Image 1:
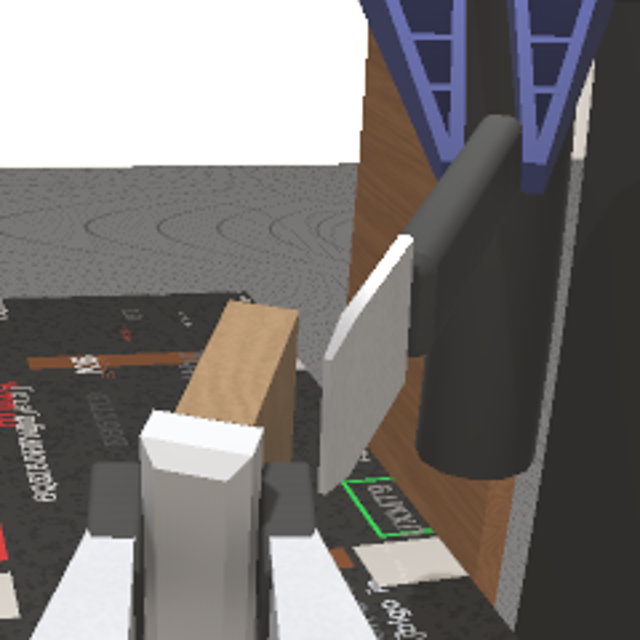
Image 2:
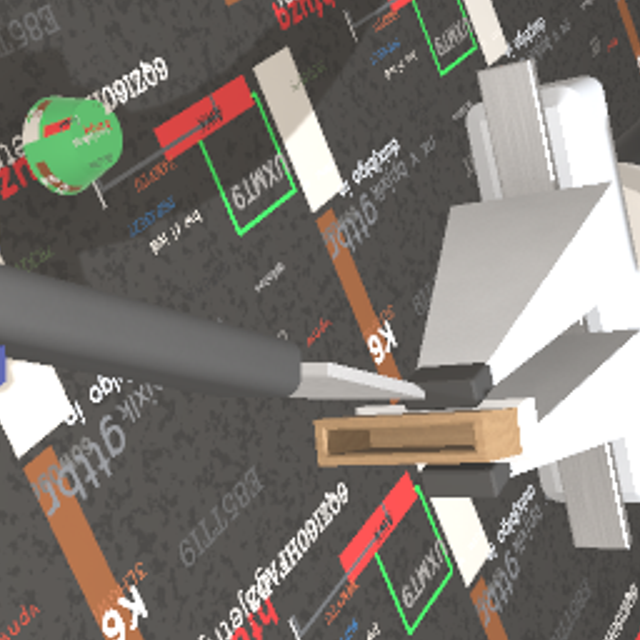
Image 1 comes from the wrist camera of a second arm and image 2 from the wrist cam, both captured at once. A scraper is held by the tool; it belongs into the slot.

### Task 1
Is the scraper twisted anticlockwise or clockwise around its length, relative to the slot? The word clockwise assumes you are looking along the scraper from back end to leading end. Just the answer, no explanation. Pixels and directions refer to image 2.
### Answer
clockwise
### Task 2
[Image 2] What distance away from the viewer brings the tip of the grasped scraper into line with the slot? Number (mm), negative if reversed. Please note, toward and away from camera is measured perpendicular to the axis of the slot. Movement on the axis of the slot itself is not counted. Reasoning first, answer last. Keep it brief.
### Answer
Image 2: leading end at (372, 395), slot at (396, 440)
Image 1: leading end at (324, 428), slot at (260, 406)
Let g be the gap along the axis, d the offset away from image 2's camera, and s the offset downward in image 2
s ≈ -7.7 mm
In image 2 it looks 2.2 mm out along the axis: 0.34 g + 0.94 d + 0.05 s = 2.2
In image 1 it looks 0.4 mm out along the axis: 0.63 g - 0.76 d - 0.16 s = 0.4
Solving: g = 1.4 mm, d = 2.2 mm
So: -2.2
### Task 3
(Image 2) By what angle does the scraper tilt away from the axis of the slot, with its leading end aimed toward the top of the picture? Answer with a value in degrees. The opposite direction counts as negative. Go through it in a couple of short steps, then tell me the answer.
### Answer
Leading end at (372, 395)
50 mm back along its center line: (197, 356)
If it were straight, that would be at (234, 404)
The difference has a component of 52.9 px toward the top of the picture
At about 7.39 px/mm, that's 52.9 / 7.39 = 7.2 mm
Its back end leans asin(7.2 / 50) = 8° that way, so its leading end points toward the bottom of the picture
So: -8
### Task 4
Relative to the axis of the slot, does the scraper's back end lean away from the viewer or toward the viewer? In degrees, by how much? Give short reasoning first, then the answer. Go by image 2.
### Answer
If it were straight, the scraper would be seen about 21° from end-on
It's seen about 28° from end-on
Its back end leans 28 - 21 = 7° away from the viewer, so its leading end points toward the viewer
So: away, 7 degrees
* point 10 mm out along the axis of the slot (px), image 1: (279, 359)
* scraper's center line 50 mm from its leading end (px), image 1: (430, 267)
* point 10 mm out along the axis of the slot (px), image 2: (374, 443)
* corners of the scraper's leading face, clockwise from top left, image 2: (323, 393), (425, 392), (425, 398), (323, 399)
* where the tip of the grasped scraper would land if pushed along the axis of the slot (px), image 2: (375, 395)
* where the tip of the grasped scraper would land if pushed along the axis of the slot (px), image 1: (322, 435)
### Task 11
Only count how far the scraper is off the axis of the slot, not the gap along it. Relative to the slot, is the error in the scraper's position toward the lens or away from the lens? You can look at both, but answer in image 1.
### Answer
Away from the lens
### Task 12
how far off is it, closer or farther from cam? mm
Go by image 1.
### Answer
farther, 0.9 mm
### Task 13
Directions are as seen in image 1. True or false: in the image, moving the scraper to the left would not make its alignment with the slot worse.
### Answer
True
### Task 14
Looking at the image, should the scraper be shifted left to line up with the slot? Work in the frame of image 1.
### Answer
Yes
